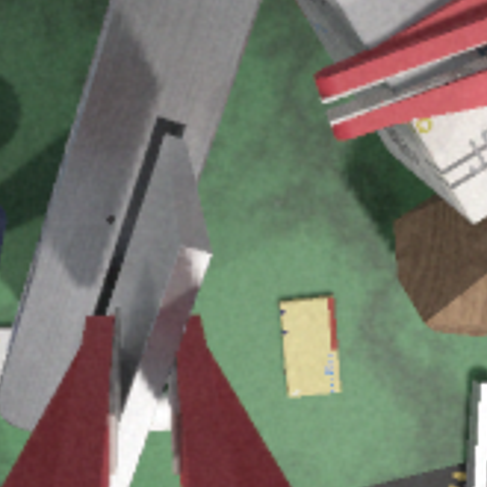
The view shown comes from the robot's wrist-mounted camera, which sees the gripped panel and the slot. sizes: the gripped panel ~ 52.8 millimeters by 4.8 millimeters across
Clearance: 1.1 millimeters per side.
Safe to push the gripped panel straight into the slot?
Yes. It's lined up and straight, so slide it straight in.

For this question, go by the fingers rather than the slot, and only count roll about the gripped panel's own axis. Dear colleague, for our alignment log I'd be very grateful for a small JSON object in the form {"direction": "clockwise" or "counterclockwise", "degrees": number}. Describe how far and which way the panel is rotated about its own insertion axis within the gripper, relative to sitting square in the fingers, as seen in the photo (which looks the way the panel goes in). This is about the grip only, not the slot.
{"direction": "clockwise", "degrees": 18.2}

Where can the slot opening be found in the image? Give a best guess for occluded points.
[136, 227]

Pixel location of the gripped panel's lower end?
[139, 245]

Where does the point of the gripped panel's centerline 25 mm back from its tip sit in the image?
[139, 283]

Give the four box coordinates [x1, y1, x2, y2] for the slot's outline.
[90, 116, 185, 330]

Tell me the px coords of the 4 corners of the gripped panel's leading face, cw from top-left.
[165, 133], [185, 140], [115, 349], [96, 343]

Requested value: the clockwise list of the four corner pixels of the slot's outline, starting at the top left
[157, 116], [185, 125], [117, 330], [90, 322]

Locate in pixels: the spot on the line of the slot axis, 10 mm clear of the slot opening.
[136, 239]

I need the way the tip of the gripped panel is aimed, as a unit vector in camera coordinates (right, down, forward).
[0.02, -0.29, 0.96]

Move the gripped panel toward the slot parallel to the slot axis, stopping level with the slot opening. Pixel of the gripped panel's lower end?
[139, 225]

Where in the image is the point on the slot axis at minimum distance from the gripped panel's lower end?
[136, 246]
